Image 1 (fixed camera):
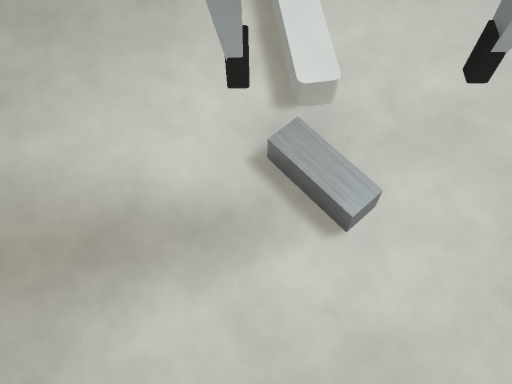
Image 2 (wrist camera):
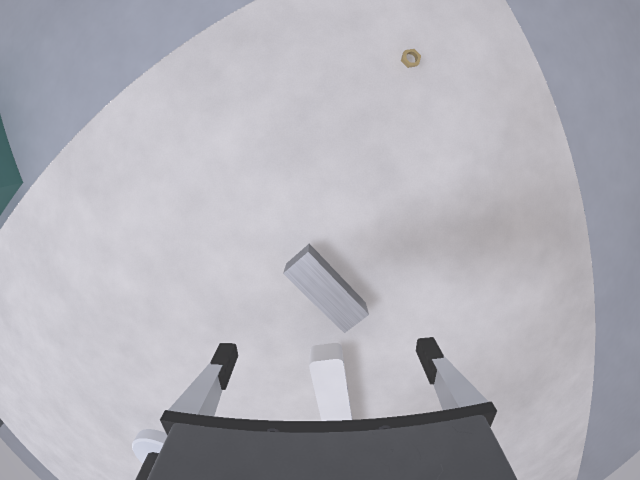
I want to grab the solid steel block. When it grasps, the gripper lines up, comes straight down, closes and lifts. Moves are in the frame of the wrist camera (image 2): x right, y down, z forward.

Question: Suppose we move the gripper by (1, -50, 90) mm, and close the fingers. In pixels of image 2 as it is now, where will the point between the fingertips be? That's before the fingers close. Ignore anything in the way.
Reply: (325, 242)

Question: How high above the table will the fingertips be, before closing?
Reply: 10 mm

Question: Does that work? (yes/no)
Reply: no
